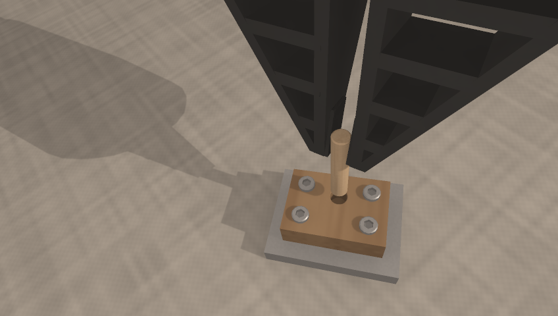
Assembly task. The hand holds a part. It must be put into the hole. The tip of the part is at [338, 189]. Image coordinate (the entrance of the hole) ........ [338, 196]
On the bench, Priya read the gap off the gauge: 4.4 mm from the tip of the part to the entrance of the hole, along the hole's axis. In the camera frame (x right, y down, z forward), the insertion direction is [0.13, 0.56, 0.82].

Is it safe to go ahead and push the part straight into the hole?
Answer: Yes. It's lined up and straight, so guide it straight in.
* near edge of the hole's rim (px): [338, 203]
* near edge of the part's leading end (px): [338, 196]
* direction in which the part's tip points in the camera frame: [0.13, 0.56, 0.82]
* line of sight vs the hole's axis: 28°
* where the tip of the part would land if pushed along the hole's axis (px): [338, 196]
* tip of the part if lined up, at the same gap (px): [338, 189]
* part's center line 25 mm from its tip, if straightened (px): [340, 141]
